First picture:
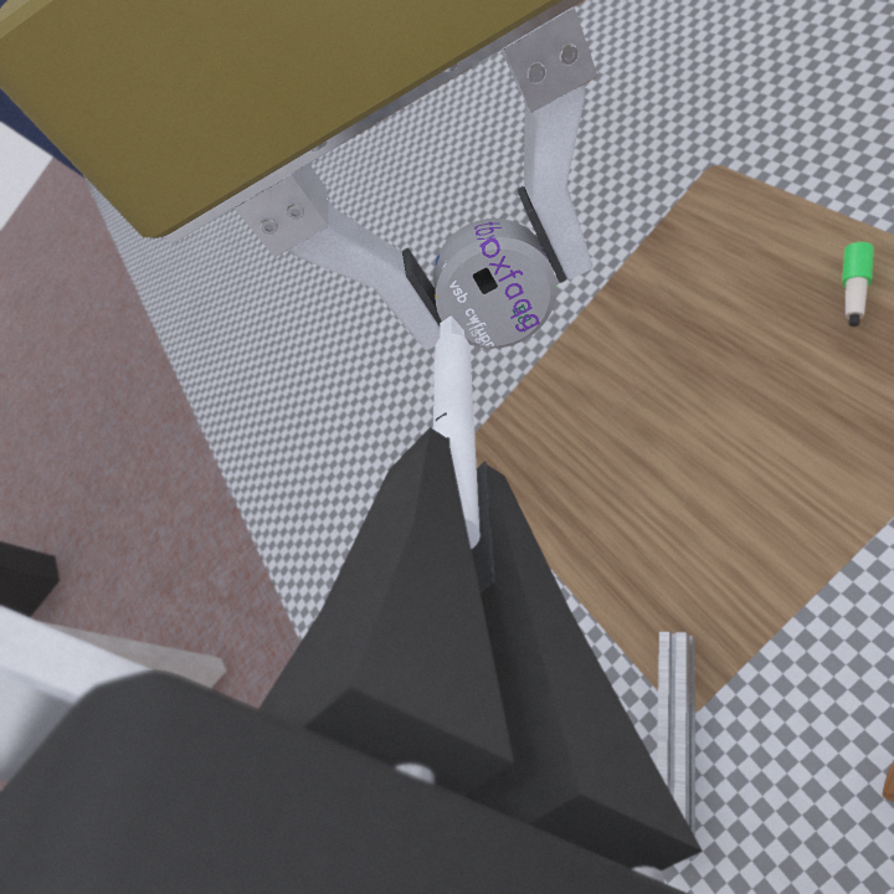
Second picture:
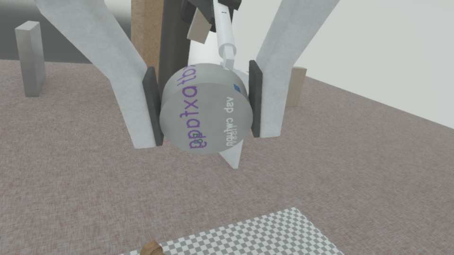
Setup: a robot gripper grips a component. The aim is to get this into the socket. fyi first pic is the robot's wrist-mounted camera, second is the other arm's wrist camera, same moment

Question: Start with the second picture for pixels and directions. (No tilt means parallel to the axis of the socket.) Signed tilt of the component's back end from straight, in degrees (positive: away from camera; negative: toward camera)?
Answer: -3°
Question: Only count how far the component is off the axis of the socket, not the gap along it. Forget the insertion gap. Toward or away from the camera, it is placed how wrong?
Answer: Too far away from the camera
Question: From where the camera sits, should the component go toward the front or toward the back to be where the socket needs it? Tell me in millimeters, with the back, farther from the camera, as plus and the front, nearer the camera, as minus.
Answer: -1.6 mm
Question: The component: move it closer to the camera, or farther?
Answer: Closer
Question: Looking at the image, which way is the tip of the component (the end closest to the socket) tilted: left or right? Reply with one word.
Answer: left
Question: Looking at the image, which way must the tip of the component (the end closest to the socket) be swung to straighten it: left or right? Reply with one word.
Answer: right
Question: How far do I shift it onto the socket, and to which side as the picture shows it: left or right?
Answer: 11.5 mm to the left
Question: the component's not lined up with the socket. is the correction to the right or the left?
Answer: to the left
